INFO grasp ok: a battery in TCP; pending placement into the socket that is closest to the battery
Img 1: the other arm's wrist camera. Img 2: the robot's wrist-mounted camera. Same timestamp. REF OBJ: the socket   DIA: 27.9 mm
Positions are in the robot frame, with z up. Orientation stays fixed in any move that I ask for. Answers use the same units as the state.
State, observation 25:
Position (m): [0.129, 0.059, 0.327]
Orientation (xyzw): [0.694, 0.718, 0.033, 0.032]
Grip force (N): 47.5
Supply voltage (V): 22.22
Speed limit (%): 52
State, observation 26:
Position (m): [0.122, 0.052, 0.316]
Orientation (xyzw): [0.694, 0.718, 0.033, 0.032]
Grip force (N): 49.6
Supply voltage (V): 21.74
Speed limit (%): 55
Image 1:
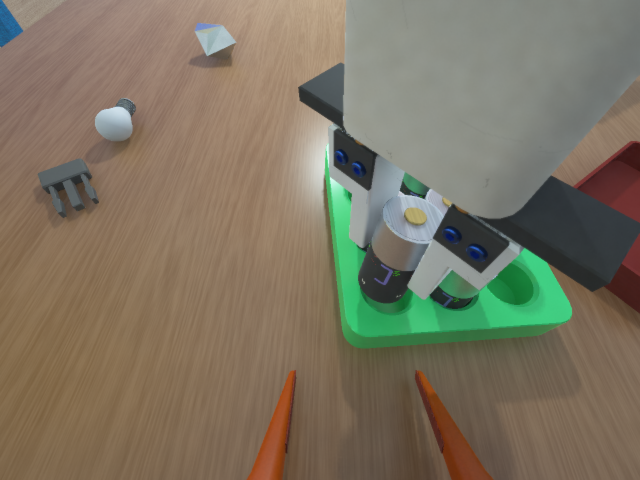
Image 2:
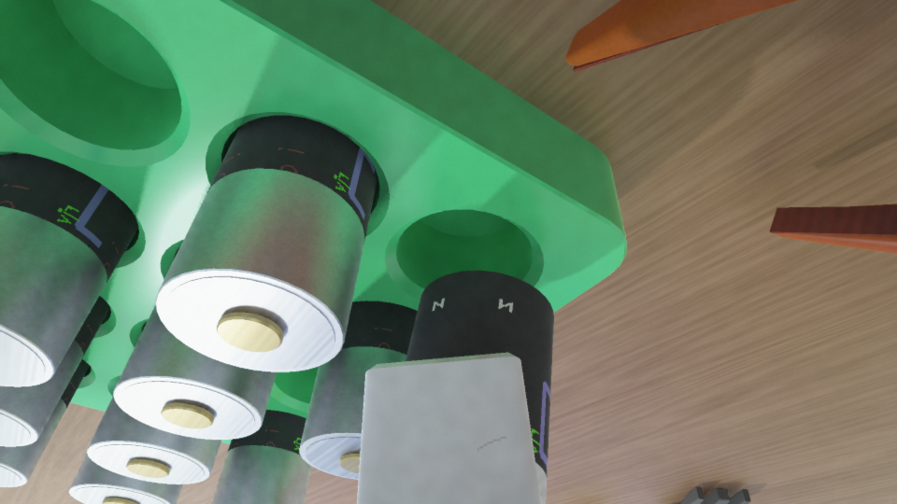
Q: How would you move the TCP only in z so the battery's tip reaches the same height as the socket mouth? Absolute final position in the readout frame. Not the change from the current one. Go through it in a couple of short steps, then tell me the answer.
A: Now at [0.122, 0.052, 0.316]
Move by [0.000, 0.000, -0.009]
x: 0.122 + 0.000 = 0.122
y: 0.052 + 0.000 = 0.052
z: 0.316 - 0.009 = 0.307
=> [0.122, 0.052, 0.307]
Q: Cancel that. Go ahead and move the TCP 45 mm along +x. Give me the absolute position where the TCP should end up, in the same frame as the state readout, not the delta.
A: [0.167, 0.052, 0.316]
